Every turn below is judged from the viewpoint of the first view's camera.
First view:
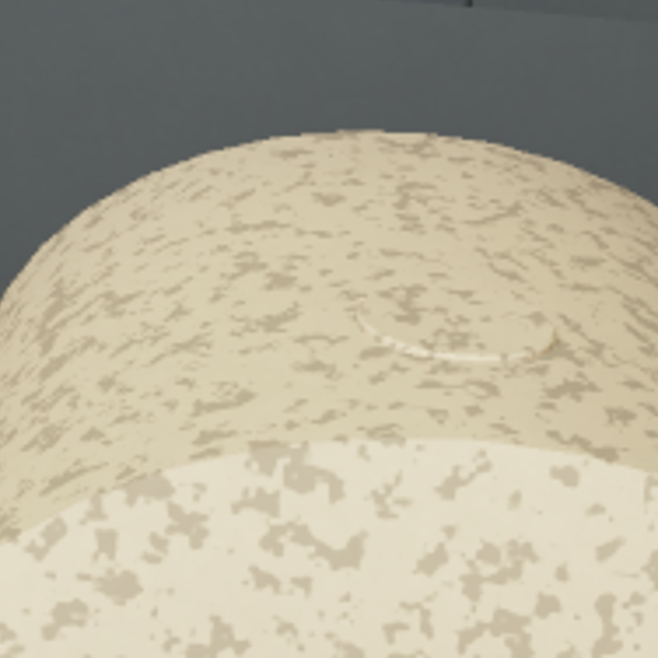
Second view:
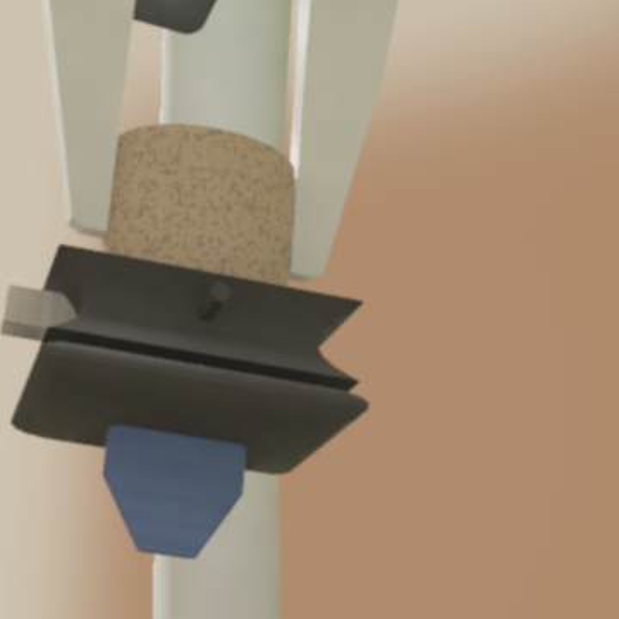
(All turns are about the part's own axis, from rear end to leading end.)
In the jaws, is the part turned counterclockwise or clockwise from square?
clockwise
